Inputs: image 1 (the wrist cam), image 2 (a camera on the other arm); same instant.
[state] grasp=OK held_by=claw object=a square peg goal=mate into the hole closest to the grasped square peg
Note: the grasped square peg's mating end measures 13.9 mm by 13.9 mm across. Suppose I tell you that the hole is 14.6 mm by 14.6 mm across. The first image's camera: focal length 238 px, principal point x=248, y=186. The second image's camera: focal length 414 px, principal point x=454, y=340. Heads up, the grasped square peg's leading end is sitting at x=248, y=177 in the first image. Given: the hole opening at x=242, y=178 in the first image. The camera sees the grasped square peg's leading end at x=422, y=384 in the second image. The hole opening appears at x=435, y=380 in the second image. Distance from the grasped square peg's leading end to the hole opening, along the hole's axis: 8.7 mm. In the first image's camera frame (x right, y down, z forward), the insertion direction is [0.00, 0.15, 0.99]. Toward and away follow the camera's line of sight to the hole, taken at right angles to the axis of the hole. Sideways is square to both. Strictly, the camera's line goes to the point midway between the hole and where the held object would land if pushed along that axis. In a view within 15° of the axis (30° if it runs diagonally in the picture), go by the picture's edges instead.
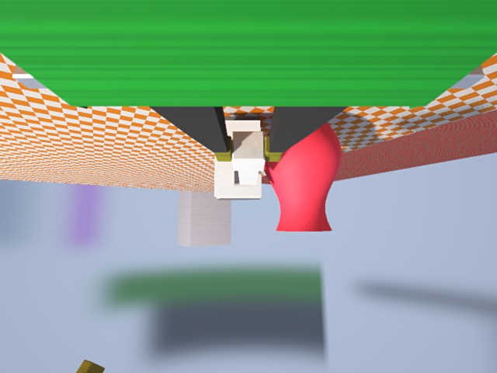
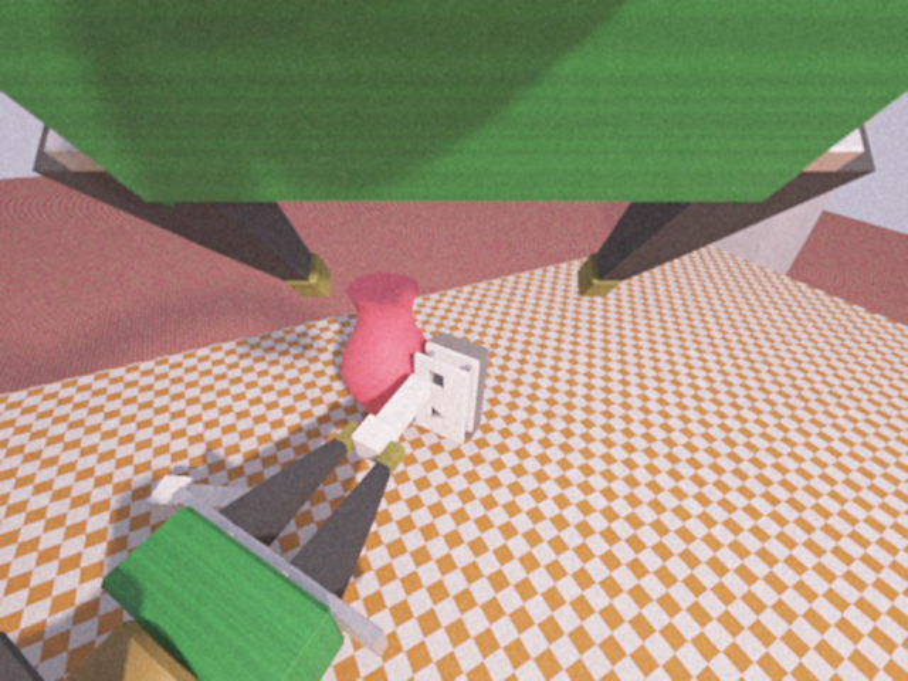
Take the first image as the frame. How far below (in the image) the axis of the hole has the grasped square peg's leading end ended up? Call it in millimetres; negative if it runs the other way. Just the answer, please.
0.6

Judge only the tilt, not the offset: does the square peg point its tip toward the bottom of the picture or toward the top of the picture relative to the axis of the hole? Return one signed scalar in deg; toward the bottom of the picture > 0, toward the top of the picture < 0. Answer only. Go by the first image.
7

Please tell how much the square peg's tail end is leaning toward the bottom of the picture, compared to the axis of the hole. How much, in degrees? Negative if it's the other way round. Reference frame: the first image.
-7

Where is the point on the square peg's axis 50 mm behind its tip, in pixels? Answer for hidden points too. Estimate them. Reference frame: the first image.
x=248, y=152

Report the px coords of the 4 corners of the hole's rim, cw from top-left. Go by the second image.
x=426, y=368, x=444, y=376, x=443, y=391, x=426, y=384

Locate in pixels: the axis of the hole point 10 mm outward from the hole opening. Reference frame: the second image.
x=427, y=388

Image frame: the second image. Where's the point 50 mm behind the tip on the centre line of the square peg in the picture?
x=378, y=438

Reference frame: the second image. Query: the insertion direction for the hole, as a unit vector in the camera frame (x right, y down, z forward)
[0.48, -0.50, 0.72]

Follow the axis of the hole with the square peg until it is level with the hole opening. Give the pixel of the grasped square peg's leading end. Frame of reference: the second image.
x=428, y=377

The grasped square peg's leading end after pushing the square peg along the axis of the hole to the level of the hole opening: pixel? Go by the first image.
x=248, y=178

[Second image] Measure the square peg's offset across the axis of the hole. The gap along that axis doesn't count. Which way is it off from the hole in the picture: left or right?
Left

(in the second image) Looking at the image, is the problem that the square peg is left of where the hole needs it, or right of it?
It's left of it.
